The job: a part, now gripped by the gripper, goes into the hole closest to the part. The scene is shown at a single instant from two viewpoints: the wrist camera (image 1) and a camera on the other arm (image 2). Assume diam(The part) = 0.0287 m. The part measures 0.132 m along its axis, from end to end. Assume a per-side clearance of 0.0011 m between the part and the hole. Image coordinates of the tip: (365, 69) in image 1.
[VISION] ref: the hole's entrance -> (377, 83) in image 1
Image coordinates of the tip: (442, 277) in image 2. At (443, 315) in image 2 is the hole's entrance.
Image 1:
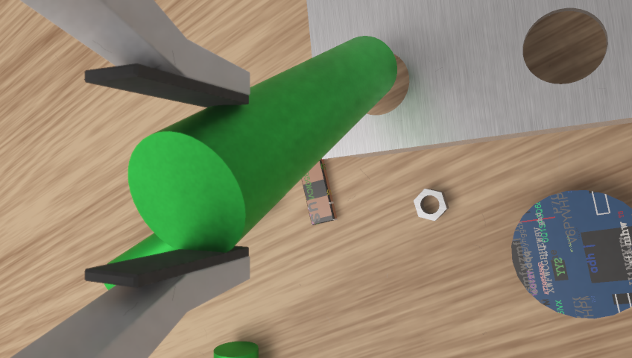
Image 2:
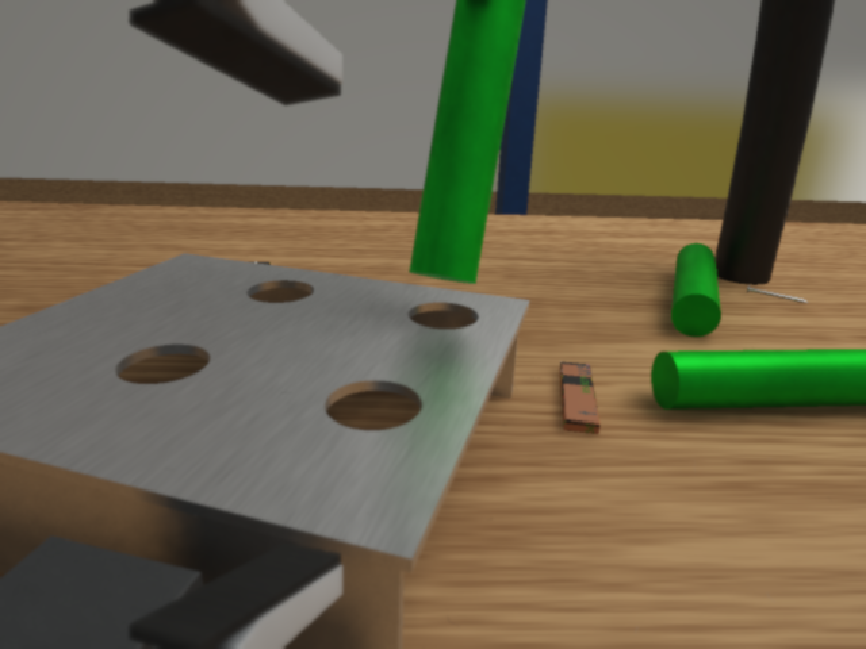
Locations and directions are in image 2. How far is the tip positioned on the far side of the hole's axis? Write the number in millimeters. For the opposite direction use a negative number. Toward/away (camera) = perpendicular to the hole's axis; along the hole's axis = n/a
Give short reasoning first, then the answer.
Image 2: tip at (442, 277), hole at (443, 315)
Image 1: tip at (365, 69), hole at (377, 83)
Let g be the gap along the axis, d the offset away from image 2's camera, and s the offset to the right in image 2
s ≈ -1.1 mm
In image 2 it looks 15.6 mm out along the axis: 0.93 g + 0.38 d = 15.6
In image 1 it looks 7.7 mm out along the axis: 0.35 g - 0.77 d + 0.54 s = 7.7
Solving: g = 17.9 mm, d = -2.7 mm
So: -2.7
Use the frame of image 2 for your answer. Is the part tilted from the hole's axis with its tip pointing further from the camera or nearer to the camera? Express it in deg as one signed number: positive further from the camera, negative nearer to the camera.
-22
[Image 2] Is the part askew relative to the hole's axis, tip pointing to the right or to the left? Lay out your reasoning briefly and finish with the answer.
Tip at (442, 277)
50 mm back along its center line: (462, 160)
If it were straight, that would be at (447, 155)
The difference has a component of 16.0 px to the right
At about 2.48 px/mm, that's 16.0 / 2.48 = 6.5 mm
Its back end leans asin(6.5 / 50) = 7° that way, so its tip points to the left
So: left
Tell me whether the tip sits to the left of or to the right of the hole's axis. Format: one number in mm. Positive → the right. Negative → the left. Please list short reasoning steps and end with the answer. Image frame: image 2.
Tip at (442, 277), hole at (443, 315)
Gap along the axis ≈ 18.0 mm
Pushed straight in, it lands at (440, 317)
Its miss has a component of 2.6 px to the left
Scale that way ≈ 2.3 px/mm
Offset = 2.6 / 2.3 = 1.1 mm
So: -1.1
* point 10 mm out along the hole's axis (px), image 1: (370, 79)
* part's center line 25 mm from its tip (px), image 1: (347, 81)
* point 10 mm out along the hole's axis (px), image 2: (444, 293)
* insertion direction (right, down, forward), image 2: [-0.03, 0.92, 0.40]
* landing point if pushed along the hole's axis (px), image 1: (377, 77)
